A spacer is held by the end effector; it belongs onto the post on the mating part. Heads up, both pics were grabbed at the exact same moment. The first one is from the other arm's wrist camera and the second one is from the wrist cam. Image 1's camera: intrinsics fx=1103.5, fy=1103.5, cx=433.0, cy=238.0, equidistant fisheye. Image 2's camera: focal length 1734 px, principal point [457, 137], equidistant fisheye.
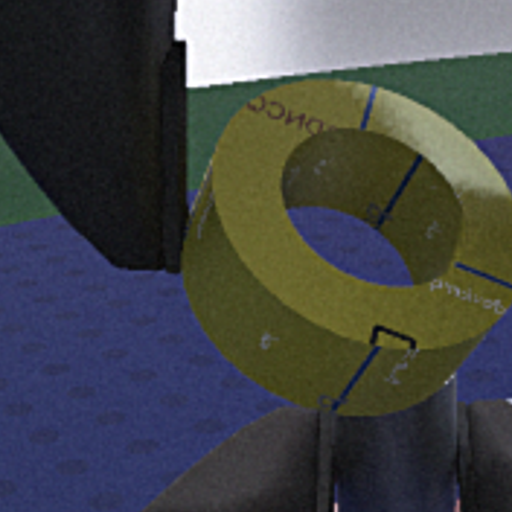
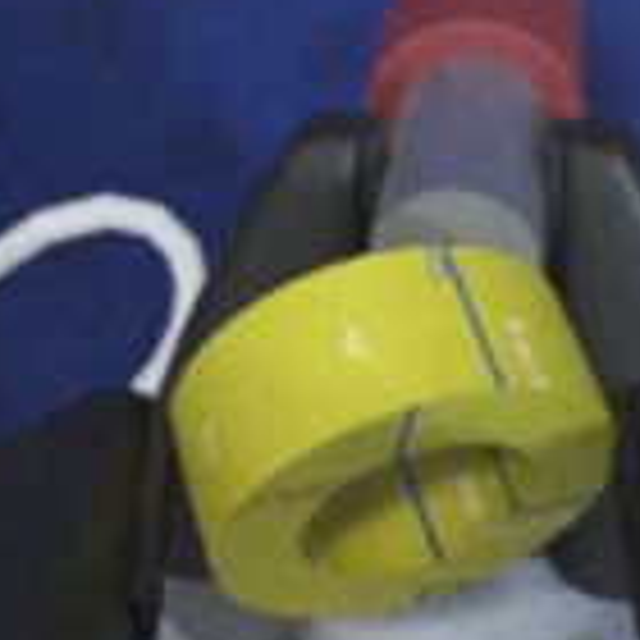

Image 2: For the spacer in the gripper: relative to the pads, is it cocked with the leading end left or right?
Left
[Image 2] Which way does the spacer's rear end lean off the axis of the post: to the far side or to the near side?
Far side
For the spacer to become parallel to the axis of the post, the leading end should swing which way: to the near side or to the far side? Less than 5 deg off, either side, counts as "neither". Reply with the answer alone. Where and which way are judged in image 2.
Far side
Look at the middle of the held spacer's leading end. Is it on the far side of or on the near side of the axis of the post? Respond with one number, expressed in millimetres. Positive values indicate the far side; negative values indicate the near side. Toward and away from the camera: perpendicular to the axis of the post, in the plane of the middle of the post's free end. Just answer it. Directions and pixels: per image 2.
4
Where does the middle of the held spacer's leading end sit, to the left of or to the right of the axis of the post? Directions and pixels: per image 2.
Left
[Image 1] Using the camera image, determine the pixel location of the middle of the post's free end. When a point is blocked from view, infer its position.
[391, 361]
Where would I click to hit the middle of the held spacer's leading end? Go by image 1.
[330, 279]
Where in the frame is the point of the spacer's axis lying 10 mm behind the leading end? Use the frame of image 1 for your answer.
[360, 228]
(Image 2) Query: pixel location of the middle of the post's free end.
[455, 266]
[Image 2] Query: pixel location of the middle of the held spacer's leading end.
[367, 373]
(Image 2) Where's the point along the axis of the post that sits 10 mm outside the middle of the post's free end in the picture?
[447, 325]
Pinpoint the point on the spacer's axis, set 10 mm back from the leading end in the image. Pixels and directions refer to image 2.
[402, 468]
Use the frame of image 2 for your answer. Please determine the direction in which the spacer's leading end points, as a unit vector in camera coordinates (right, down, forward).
[-0.33, -0.73, 0.60]
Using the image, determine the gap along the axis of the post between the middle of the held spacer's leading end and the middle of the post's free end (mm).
14
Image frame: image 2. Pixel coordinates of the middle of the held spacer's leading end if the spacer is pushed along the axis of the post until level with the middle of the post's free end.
[383, 290]
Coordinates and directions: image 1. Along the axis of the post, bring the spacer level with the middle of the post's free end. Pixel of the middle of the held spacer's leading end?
[336, 377]
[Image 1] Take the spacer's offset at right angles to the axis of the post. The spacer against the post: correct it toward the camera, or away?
away
